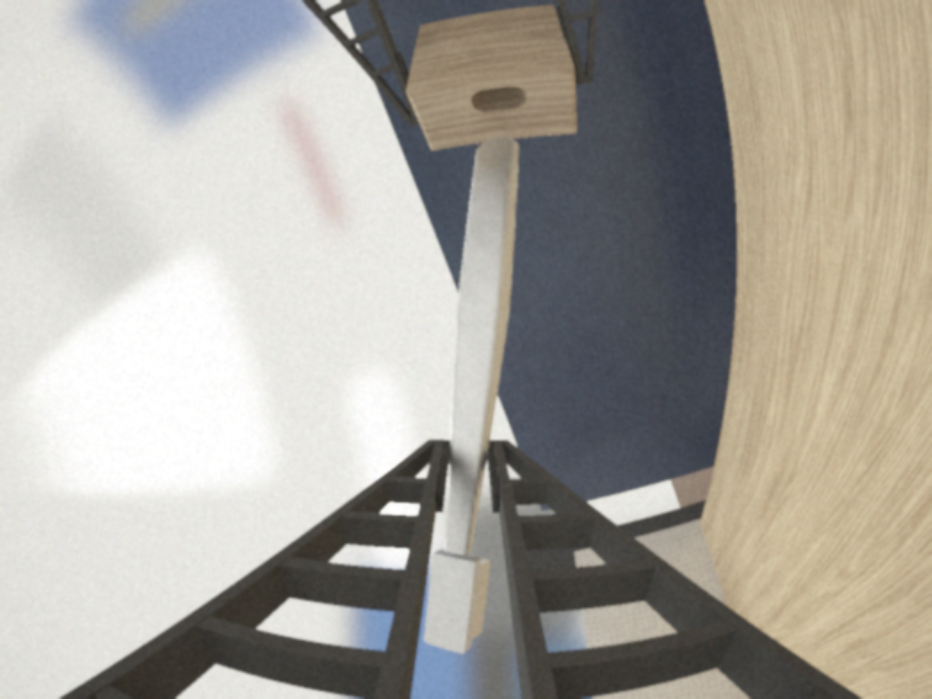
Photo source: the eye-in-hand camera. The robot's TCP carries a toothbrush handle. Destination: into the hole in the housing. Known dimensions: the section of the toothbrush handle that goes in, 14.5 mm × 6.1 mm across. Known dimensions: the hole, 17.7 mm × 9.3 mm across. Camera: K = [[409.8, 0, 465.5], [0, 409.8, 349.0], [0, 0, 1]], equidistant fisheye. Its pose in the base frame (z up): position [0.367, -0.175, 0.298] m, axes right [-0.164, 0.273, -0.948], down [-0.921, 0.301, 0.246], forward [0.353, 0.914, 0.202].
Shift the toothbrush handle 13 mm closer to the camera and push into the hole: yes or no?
No. Swing the toothbrush handle's rear end 5° right, pivoting on its leading end. Twist it 12° clockwise, as seen from its rear end. Then make that move, and push it straight in.

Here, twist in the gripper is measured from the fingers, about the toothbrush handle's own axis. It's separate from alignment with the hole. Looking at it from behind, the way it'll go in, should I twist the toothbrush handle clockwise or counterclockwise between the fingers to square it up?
clockwise

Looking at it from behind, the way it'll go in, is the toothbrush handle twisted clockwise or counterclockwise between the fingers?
counterclockwise

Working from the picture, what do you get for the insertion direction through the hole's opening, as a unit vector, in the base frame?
[0.98, 0.00, -0.19]

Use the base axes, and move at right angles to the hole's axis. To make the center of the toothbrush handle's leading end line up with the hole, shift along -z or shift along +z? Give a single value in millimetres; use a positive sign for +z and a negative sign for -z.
-3

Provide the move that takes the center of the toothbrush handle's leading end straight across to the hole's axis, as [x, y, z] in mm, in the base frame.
[-0.6, -12.3, -3.1]

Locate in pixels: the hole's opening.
[498, 99]

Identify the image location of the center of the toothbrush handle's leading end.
[498, 140]

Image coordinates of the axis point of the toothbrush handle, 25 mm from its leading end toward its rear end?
[493, 198]

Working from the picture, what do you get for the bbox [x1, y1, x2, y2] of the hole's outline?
[471, 86, 526, 111]

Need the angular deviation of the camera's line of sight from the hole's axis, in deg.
37

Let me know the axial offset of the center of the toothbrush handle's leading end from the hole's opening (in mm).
7

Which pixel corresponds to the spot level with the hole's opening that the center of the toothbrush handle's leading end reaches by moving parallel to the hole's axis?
[497, 127]
